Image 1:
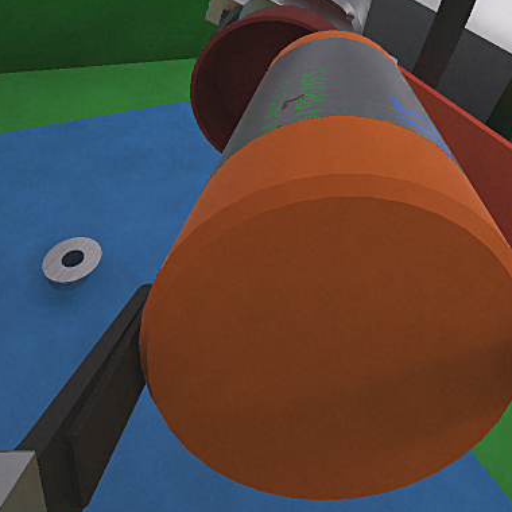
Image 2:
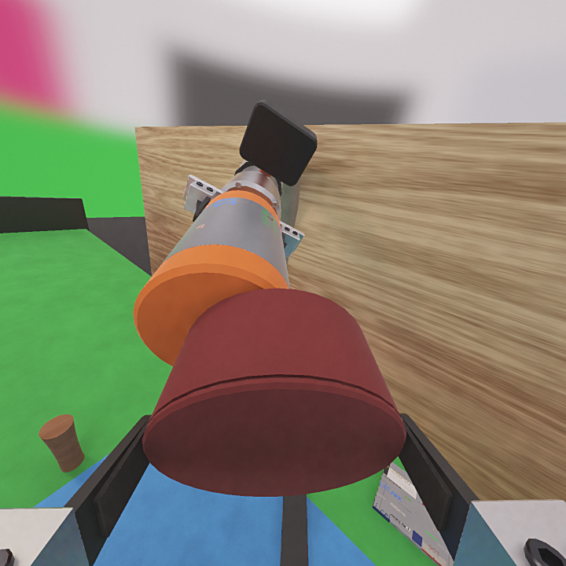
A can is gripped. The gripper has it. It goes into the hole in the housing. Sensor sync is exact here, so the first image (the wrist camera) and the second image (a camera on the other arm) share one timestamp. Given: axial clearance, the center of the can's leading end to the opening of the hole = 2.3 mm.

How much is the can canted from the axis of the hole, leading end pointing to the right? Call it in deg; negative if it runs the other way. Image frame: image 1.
-2

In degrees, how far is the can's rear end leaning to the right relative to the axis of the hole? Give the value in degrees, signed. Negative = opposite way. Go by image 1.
2

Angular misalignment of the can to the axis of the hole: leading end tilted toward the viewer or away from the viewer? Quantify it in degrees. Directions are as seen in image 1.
1° away

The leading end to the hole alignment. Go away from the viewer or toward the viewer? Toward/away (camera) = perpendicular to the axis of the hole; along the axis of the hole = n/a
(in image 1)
away

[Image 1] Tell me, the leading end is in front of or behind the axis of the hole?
in front
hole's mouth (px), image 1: (273, 98)
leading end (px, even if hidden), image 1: (333, 99)
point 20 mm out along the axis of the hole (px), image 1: (264, 118)
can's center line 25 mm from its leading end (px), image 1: (334, 126)
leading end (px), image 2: (217, 334)
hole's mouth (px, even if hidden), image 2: (276, 359)
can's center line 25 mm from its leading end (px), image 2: (227, 293)
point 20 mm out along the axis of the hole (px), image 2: (275, 323)
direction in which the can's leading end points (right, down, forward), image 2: [0.07, 0.57, -0.82]
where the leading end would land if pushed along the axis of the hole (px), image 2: (216, 339)
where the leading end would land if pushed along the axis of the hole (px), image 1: (333, 97)

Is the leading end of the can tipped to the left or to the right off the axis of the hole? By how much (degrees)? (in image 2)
2° right
